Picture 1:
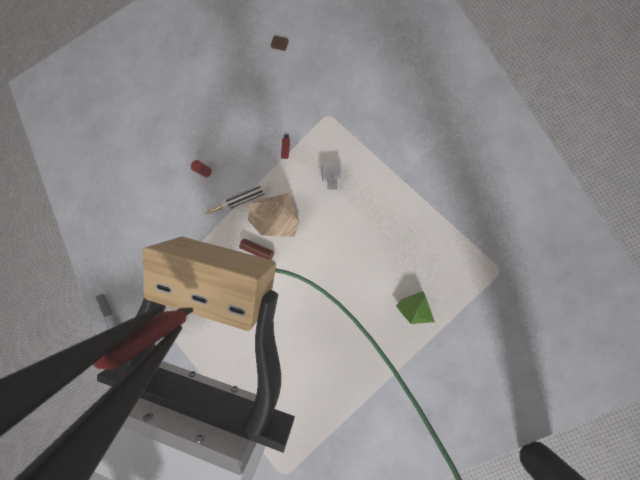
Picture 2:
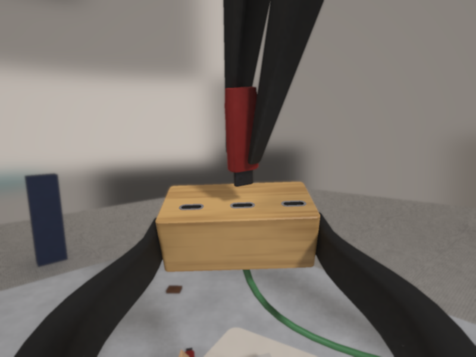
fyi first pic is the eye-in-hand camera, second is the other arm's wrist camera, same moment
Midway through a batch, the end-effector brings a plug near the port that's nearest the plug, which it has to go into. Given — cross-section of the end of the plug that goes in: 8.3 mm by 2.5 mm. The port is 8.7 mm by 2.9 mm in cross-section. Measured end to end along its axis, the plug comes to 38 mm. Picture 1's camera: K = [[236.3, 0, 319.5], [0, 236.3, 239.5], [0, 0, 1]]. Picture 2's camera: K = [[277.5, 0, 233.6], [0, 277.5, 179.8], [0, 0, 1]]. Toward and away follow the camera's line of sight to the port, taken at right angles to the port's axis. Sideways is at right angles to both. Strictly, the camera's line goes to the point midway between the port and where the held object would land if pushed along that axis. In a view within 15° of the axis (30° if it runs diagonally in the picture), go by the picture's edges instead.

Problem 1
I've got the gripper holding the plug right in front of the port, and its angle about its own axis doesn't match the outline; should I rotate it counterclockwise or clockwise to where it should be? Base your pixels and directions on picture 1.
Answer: Rotate it 20° clockwise.
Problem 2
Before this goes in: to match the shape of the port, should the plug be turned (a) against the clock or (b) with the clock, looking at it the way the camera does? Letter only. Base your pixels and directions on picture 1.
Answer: b
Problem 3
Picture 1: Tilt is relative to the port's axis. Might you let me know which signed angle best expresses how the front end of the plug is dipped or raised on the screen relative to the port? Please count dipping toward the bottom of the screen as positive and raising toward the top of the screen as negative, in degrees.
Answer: +3°
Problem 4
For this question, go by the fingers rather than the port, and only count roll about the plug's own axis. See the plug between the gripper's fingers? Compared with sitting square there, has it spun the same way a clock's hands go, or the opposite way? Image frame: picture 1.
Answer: It has spun the same way as a clock's hands, by 26°.
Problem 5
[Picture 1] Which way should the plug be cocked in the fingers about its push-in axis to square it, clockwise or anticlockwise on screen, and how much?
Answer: anticlockwise, 26°
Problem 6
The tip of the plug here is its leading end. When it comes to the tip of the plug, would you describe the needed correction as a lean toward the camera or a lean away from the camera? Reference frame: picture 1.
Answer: Toward
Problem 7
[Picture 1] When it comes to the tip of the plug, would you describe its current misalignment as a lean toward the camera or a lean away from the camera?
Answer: Away
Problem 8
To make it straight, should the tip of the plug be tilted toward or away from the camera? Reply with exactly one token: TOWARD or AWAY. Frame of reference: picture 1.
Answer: TOWARD
